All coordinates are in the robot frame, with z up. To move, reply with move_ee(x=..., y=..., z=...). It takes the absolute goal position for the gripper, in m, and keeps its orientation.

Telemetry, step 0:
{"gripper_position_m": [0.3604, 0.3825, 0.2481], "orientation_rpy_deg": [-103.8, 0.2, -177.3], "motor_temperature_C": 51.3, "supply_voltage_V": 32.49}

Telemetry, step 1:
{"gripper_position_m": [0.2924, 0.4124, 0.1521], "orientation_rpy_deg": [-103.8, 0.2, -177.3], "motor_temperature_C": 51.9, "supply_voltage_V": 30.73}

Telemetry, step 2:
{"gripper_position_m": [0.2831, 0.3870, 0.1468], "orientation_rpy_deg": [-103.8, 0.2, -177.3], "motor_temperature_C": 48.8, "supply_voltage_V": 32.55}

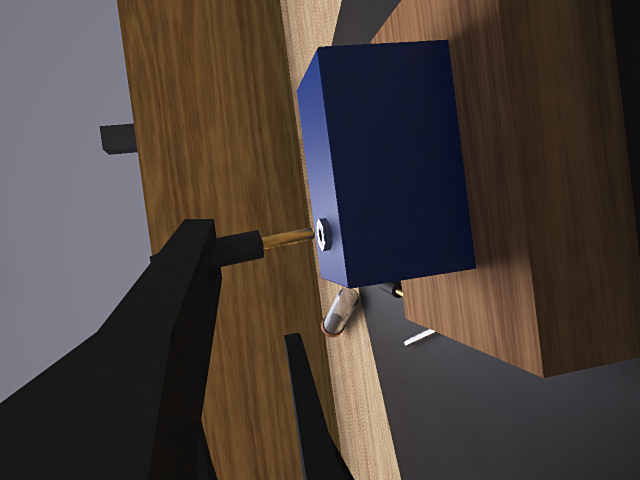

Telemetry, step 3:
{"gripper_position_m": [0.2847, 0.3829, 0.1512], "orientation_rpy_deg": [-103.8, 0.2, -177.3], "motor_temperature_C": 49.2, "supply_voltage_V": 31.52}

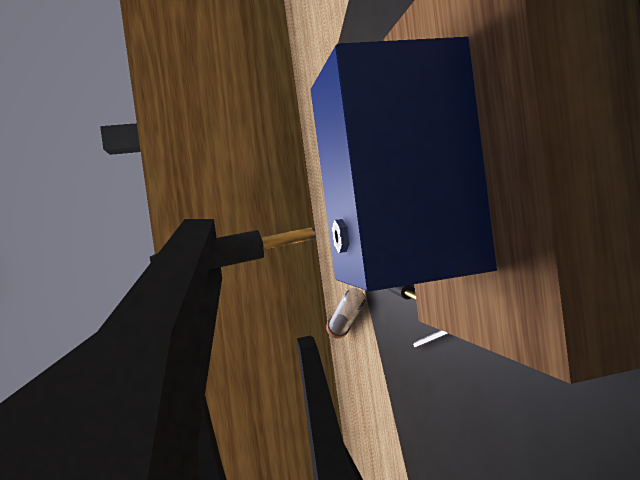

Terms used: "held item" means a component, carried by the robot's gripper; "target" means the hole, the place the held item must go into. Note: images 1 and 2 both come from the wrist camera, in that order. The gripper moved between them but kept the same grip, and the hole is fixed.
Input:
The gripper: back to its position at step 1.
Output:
move_ee(x=0.2924, y=0.4124, z=0.1521)
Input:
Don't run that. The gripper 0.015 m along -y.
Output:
move_ee(x=0.2847, y=0.3679, z=0.1512)
